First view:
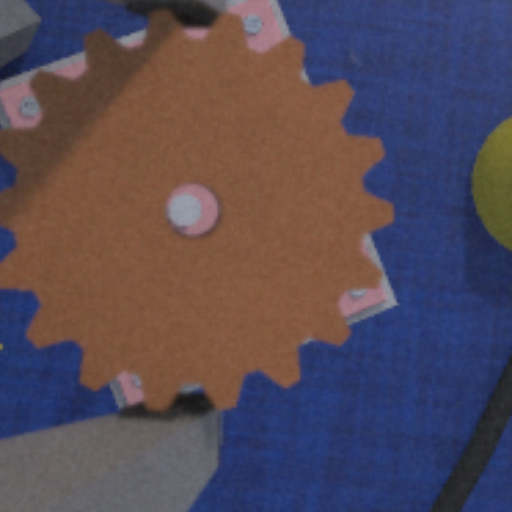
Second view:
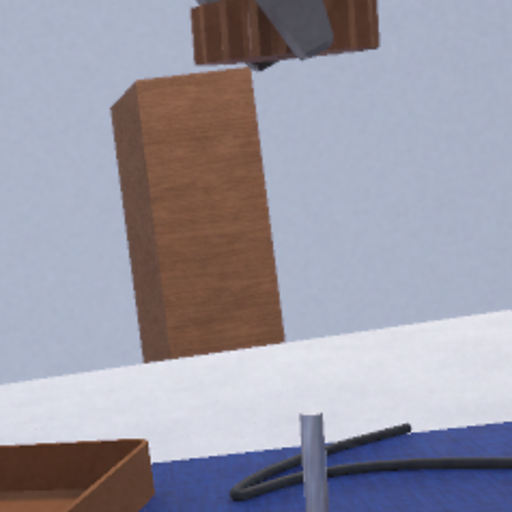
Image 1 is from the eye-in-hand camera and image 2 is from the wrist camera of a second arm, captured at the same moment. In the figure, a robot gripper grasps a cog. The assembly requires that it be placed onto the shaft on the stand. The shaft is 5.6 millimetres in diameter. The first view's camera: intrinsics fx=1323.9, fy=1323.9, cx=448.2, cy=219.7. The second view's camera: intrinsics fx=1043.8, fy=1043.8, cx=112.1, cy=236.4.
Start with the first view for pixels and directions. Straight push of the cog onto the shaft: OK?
Yes. It's lined up and straight, so slide it straight on.
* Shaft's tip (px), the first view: (185, 210)
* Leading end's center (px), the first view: (192, 209)
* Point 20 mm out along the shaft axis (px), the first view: (186, 210)
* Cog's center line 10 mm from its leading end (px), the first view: (193, 210)
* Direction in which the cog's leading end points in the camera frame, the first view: [-0.20, -0.02, 0.98]
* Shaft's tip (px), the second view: (310, 411)
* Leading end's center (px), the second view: (285, 57)
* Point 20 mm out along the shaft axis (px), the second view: (304, 330)
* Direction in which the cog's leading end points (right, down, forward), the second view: [0.09, 0.99, 0.12]
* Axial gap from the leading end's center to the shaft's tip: 84.5 mm
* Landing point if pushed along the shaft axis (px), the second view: (310, 411)
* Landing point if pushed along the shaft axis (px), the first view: (185, 209)
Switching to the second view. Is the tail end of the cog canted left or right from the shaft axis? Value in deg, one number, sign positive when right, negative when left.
0
